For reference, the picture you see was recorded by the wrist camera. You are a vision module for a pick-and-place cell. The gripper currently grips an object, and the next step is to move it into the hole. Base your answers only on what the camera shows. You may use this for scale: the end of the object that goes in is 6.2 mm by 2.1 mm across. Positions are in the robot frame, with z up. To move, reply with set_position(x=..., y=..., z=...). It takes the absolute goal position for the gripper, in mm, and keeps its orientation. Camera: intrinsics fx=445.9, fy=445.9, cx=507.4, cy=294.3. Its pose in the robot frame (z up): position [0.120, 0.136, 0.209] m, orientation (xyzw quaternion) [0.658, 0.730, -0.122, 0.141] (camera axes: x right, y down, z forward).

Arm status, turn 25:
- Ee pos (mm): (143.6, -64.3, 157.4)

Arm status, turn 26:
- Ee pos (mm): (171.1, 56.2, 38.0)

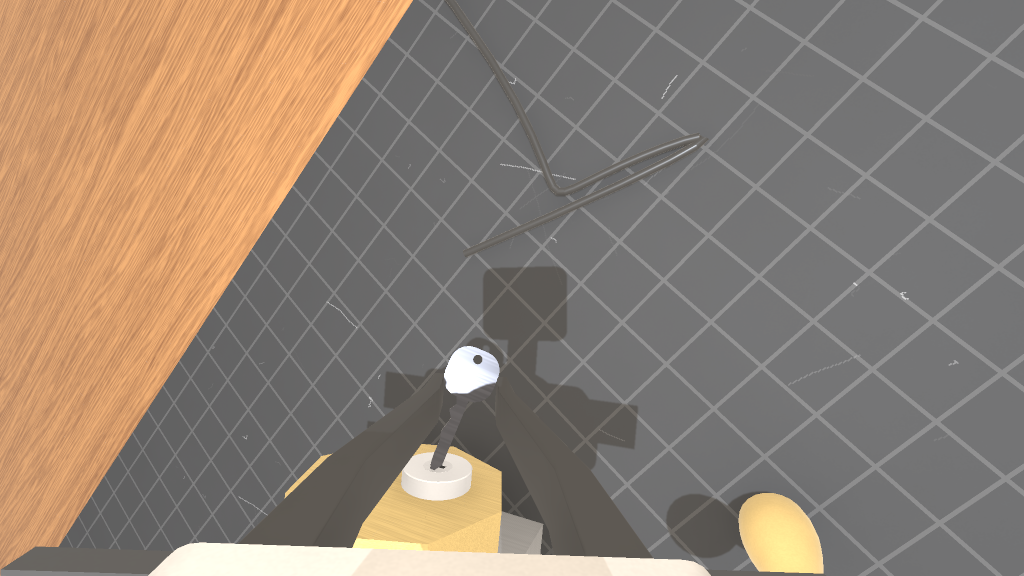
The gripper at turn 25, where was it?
(143.6, -64.3, 157.4)

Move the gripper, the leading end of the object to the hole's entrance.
set_position(x=171.7, y=56.1, z=33.1)
